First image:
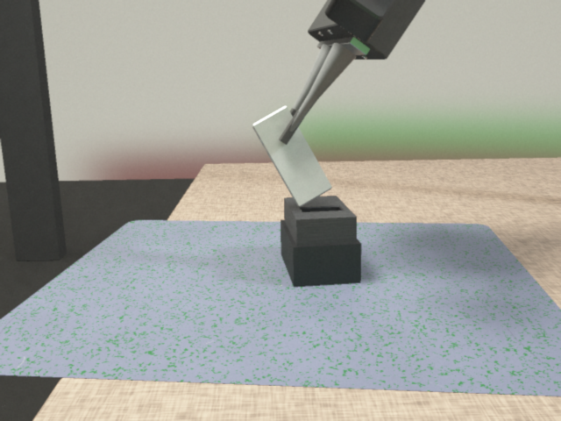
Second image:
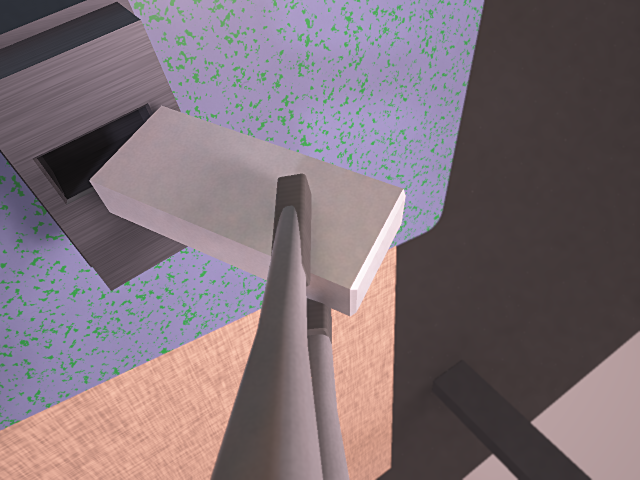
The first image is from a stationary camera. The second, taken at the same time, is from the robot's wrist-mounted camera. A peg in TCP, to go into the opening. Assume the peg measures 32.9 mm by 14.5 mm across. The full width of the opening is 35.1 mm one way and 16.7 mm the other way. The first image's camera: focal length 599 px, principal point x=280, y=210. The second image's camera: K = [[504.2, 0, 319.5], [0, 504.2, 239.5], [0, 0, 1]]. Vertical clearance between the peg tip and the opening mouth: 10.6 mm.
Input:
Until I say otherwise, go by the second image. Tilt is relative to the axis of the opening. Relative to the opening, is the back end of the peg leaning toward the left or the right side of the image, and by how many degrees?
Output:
Toward the right side, 29 degrees

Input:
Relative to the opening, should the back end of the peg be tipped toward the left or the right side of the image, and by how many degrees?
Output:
Toward the left side, 29 degrees

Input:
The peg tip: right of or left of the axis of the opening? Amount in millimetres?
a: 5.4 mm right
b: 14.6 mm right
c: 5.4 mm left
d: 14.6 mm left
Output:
a

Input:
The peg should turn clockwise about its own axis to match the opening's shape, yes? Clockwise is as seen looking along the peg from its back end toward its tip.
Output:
Yes

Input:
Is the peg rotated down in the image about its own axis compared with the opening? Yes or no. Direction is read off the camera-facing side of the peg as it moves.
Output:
Yes

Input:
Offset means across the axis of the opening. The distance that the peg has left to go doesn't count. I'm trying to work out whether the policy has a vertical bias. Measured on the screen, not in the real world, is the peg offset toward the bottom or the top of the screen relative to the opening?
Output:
Top
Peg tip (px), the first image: x=315, y=197
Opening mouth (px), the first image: x=321, y=208
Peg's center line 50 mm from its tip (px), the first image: x=286, y=147
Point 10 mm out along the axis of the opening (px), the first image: x=321, y=197
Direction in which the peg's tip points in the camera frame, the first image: [0.50, 0.86, 0.08]
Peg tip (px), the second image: x=132, y=157
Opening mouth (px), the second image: x=106, y=154
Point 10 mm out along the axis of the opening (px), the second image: x=116, y=168
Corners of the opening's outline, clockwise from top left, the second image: x=37, y=159, x=146, y=107, x=167, y=150, x=67, y=201
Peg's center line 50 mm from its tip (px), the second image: x=275, y=212
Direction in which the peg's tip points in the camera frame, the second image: [-0.89, -0.35, 0.29]
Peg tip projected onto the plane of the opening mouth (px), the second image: x=122, y=142
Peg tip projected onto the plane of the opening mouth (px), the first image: x=315, y=209

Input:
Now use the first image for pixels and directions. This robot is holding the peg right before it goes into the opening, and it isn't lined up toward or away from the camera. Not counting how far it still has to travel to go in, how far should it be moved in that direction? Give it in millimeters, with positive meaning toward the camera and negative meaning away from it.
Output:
-2.3 mm
